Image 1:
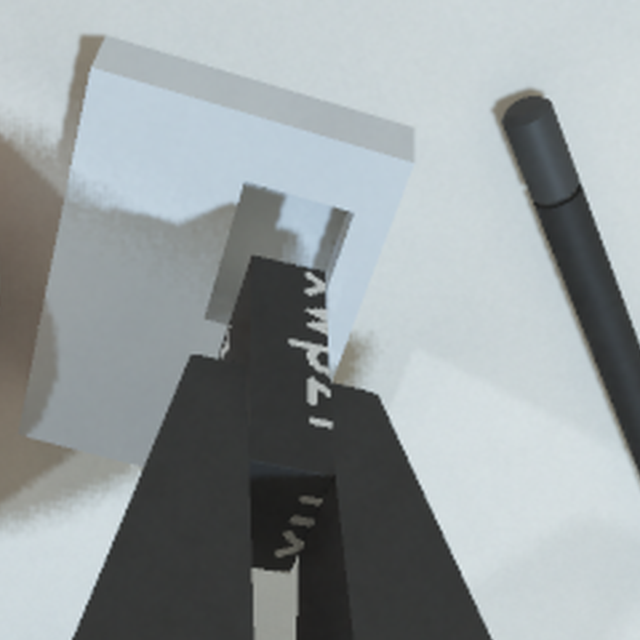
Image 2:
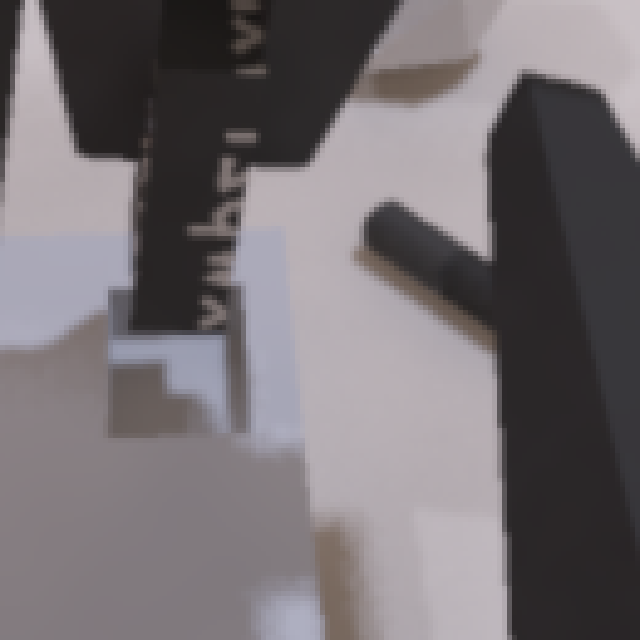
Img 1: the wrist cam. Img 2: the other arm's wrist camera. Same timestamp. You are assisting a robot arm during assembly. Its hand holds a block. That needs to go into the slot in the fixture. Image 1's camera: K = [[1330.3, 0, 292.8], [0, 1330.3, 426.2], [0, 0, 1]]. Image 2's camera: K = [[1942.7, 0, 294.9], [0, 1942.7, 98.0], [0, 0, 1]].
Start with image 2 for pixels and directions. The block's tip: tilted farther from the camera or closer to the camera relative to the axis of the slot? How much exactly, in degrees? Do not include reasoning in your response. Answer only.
Farther, 5°

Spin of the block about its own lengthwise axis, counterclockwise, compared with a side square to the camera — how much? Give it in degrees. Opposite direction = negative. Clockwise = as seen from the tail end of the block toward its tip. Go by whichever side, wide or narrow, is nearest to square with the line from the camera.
6

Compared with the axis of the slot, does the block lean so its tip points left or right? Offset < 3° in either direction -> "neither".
Left

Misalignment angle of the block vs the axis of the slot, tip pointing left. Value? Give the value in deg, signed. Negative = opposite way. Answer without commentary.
6
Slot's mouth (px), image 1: (276,267)
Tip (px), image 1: (270,313)
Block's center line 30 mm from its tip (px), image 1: (269,477)
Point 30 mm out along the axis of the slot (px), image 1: (257,395)
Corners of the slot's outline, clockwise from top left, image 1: (244,180), (354,212), (306,347), (203,318)
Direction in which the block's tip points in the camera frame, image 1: [-0.01, -0.70, 0.72]
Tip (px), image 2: (175,271)
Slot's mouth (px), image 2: (177,357)
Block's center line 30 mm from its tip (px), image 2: (203,60)
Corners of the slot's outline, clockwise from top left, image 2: (108,287), (242,283), (253,433), (106,438)
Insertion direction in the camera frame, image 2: [-0.02, 0.79, 0.61]
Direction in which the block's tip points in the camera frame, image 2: [-0.13, 0.74, 0.66]
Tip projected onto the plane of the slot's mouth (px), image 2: (177,354)
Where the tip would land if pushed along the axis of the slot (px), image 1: (277,264)
